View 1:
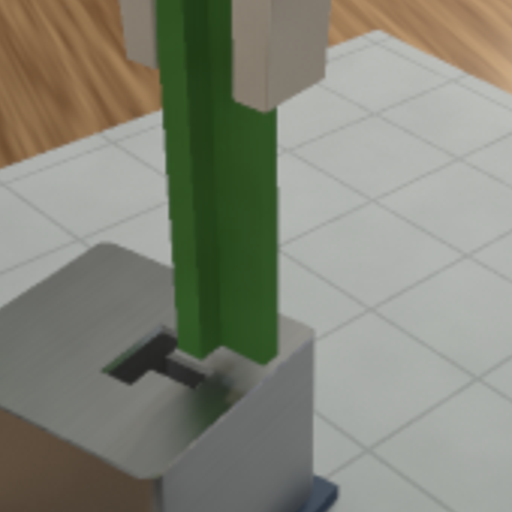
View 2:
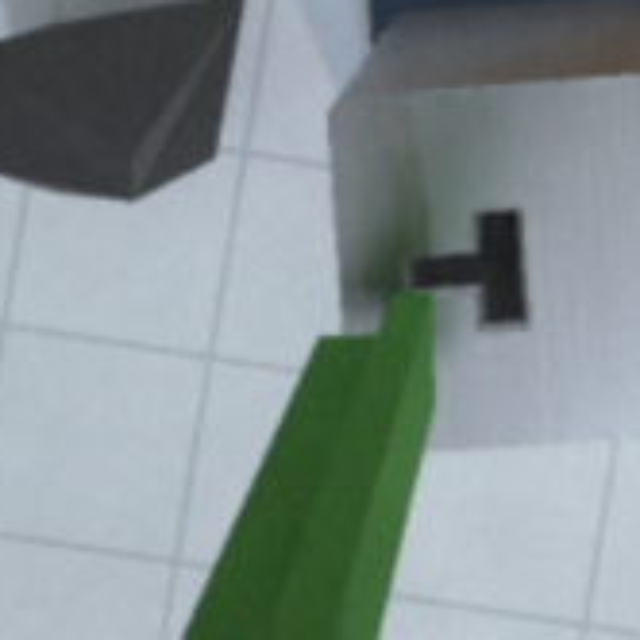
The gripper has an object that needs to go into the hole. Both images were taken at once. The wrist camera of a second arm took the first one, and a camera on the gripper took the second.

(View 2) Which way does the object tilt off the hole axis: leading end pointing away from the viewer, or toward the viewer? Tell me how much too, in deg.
0°
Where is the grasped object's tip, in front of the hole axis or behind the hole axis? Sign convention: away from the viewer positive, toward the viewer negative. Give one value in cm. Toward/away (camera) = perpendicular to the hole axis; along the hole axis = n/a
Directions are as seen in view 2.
1.17
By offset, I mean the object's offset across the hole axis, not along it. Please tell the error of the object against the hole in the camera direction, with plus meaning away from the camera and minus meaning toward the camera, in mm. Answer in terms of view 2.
+11.7 mm
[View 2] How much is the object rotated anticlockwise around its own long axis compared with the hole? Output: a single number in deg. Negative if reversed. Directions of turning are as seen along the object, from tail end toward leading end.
-3
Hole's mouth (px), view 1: (166, 363)
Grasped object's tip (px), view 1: (238, 344)
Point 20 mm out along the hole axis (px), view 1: (161, 287)
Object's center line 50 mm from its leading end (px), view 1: (232, 134)
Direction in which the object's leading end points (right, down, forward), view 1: [-0.08, 0.80, 0.60]
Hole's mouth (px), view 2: (464, 273)
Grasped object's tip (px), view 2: (376, 350)
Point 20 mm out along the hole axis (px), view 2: (446, 346)
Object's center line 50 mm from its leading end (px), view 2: (279, 623)
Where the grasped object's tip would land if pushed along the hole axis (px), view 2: (384, 327)
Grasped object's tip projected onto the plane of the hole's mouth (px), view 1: (239, 367)
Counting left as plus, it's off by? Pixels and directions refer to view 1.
-15.0 mm
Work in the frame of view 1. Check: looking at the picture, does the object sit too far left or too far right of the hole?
Too far right
